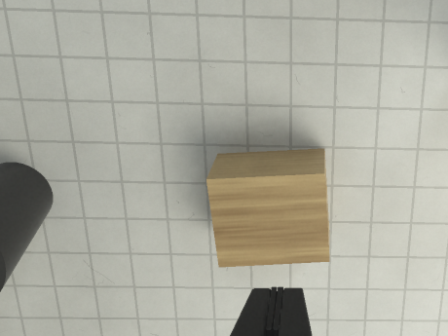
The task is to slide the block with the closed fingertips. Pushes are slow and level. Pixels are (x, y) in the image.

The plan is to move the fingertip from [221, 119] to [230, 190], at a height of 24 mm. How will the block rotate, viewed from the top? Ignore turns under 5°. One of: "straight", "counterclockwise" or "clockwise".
counterclockwise
